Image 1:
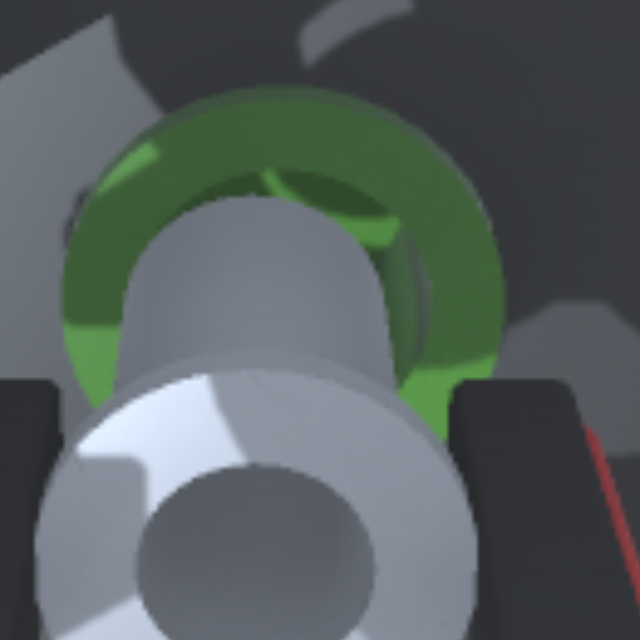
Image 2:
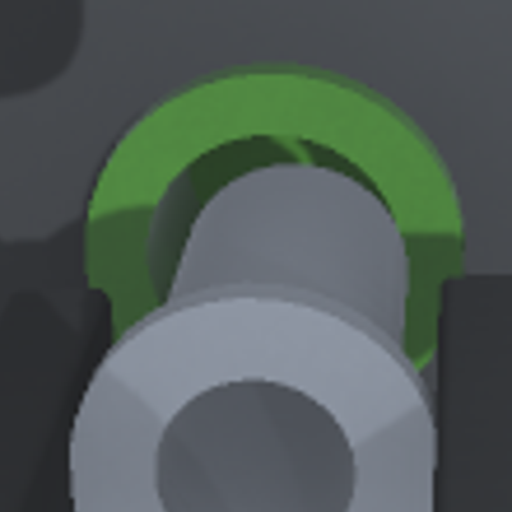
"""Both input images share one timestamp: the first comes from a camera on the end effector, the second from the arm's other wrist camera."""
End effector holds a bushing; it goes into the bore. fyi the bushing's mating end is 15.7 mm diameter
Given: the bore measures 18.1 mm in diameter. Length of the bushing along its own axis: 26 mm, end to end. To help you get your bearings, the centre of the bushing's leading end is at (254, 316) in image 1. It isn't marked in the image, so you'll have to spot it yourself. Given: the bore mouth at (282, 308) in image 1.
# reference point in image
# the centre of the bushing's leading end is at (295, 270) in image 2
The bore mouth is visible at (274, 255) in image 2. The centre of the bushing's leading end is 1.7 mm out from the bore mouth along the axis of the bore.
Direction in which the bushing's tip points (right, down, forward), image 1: [0.03, -0.28, 0.96]
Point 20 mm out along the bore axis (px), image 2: (241, 397)
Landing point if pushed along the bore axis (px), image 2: (298, 259)
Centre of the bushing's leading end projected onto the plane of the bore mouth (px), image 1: (254, 303)
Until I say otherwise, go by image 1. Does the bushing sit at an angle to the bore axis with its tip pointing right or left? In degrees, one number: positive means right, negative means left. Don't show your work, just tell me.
0
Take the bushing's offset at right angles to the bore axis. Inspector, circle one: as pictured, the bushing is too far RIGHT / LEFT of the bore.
Left
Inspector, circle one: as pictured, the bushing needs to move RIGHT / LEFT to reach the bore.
Right
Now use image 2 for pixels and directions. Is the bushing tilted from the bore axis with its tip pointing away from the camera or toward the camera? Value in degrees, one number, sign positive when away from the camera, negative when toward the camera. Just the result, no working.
0
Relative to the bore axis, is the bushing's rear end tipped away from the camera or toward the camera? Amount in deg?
0 degrees
